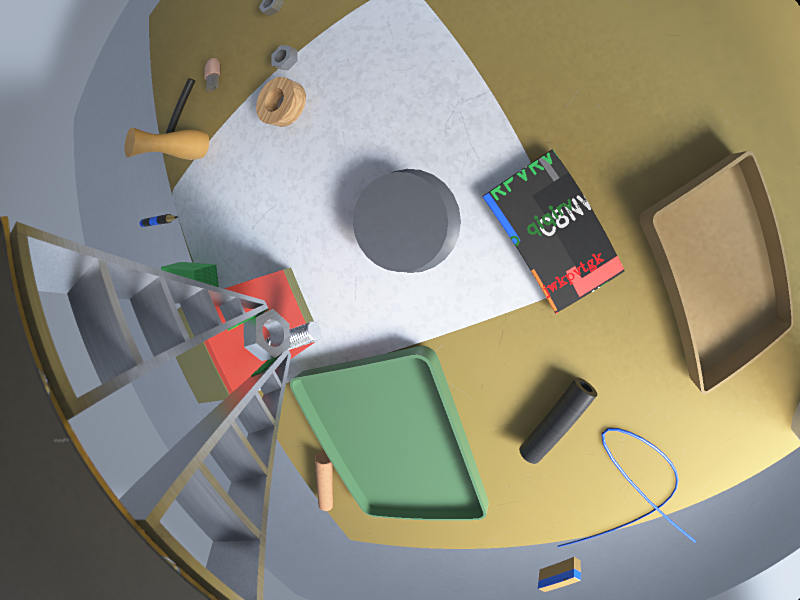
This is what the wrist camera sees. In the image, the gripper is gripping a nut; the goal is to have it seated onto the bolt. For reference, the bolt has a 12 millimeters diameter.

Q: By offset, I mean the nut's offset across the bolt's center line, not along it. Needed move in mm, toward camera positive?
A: -42.9 mm
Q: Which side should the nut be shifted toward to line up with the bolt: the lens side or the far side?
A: the far side
